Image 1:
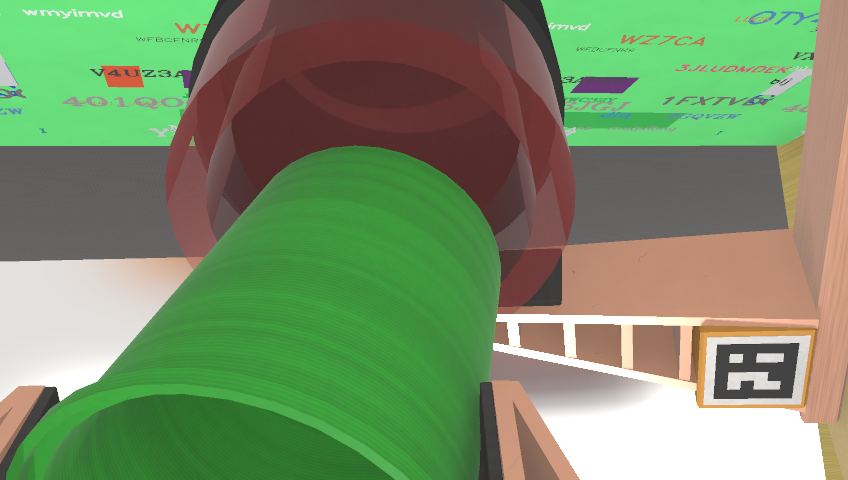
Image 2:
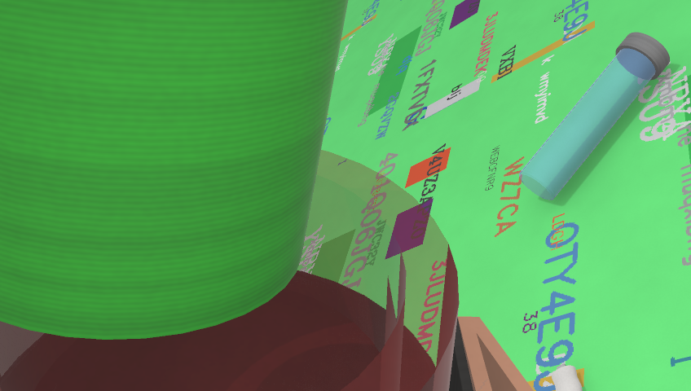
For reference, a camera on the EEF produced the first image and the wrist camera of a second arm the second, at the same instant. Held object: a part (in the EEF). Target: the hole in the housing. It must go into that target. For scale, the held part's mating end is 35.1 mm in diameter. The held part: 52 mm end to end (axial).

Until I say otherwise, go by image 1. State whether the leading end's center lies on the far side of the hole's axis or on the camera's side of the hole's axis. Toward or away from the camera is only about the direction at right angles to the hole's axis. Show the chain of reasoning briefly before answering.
Image 1: leading end at [371, 264], hole at [371, 210]
Image 2: leading end at [128, 235], hole at [192, 271]
Let g be the gap along the axis, d the offset away from image 1's camera, and s the offset to the right in image 1
s ≈ 0.5 mm
In image 1 it looks 7.3 mm out along the axis: 0.58 g + 0.82 d = 7.3
In image 2 it looks -5.7 mm across the axis (right is positive): -0.89 d - 0.46 s = -5.7
Solving: g = 3.9 mm, d = 6.1 mm
Final answer: far side
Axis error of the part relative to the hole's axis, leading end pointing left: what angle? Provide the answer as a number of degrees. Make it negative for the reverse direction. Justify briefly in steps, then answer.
Leading end at [371, 264]
30 mm back along its center line: [307, 410]
If it were straight, that would be at [360, 435]
The difference has a component of 54.4 px left
At about 9.25 px/mm, that's 54.4 / 9.25 = 5.9 mm
Its rear end leans asin(5.9 / 30) = 11° that way, so its leading end points right
Final answer: -11
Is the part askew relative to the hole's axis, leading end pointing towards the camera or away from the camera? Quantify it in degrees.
away, 5 degrees
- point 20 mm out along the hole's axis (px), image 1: [364, 308]
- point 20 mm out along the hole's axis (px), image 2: [166, 97]
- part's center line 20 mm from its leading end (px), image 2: [131, 40]
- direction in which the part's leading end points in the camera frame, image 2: [-0.13, 0.90, 0.41]
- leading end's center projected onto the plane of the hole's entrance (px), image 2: [135, 265]
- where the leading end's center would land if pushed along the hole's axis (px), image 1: [372, 247]
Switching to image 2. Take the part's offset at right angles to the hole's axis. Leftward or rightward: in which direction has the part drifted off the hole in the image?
Leftward
